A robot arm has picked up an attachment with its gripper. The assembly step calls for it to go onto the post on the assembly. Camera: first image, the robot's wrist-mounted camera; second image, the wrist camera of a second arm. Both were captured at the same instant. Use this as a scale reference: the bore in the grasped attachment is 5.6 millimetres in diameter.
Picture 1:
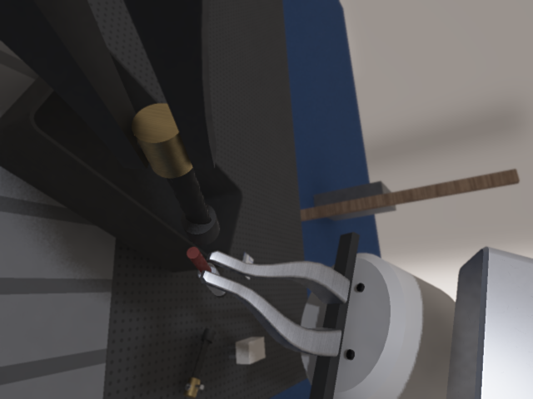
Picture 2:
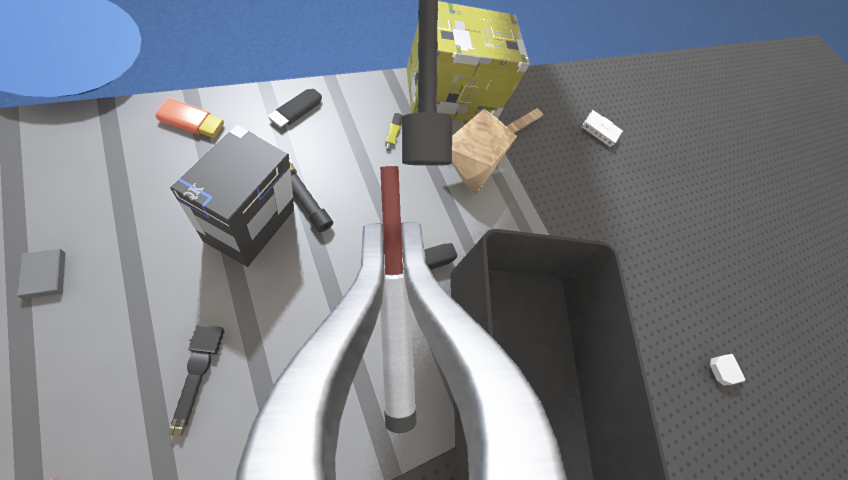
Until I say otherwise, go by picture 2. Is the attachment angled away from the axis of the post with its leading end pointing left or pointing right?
Left
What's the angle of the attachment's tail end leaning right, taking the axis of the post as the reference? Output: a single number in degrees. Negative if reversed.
3
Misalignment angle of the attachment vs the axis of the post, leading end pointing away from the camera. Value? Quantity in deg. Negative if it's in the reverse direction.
1
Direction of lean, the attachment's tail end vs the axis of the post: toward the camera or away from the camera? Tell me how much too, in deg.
Toward, 1°
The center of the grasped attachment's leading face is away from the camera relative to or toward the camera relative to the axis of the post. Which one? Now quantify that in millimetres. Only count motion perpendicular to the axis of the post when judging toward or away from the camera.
Toward, 0.5 mm
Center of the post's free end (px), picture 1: [192, 252]
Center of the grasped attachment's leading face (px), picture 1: [203, 230]
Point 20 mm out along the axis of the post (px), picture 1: [180, 236]
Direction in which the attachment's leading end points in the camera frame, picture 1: [-0.01, 0.50, 0.86]
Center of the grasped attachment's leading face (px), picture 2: [426, 163]
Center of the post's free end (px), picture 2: [389, 166]
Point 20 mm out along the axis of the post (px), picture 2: [386, 93]
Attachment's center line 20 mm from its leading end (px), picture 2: [427, 89]
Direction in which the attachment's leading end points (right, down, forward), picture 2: [-0.01, 0.99, 0.11]
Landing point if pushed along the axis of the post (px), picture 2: [426, 165]
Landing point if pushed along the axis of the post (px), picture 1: [203, 230]
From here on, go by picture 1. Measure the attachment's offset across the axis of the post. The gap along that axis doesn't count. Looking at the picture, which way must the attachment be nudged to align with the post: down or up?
Down
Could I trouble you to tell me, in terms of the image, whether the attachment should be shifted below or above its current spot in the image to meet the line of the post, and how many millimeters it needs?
Below, 9.8 mm
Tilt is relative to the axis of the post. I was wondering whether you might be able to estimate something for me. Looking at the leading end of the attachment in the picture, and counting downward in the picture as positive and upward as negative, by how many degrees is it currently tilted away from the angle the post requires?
+2°
